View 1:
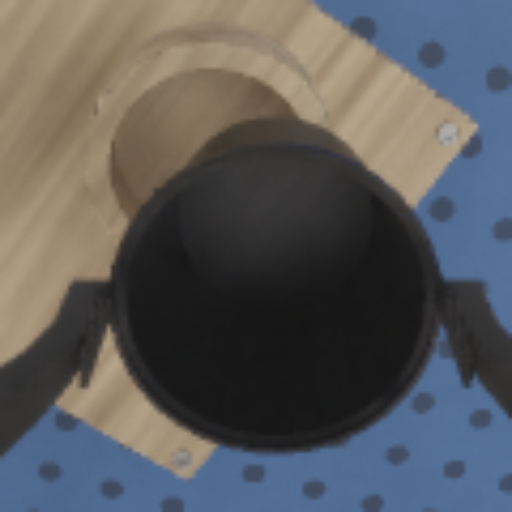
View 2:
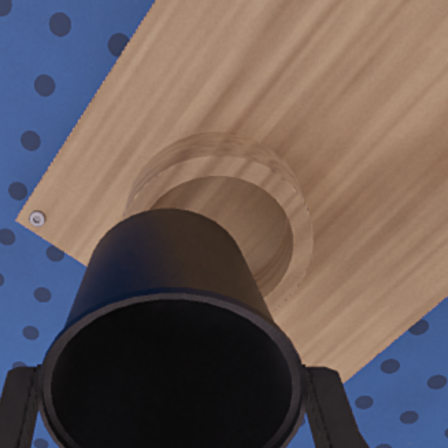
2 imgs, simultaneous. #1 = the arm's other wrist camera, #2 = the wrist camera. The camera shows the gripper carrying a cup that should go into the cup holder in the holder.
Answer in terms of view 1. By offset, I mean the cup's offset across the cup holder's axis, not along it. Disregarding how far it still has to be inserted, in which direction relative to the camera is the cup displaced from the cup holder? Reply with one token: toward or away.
away
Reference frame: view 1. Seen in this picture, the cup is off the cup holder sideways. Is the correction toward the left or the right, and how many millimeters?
Toward the left, 12.1 mm
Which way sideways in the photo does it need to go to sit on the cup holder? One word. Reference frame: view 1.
left
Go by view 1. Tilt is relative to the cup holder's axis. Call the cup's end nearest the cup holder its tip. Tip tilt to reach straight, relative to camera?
4° toward the camera.
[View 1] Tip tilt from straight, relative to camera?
4° away from the camera.
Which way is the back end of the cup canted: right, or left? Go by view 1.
It's canted left.
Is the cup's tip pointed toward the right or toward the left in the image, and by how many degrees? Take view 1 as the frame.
Toward the right, 3°
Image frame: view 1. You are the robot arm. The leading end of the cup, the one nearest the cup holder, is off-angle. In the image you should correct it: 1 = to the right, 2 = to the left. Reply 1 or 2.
2
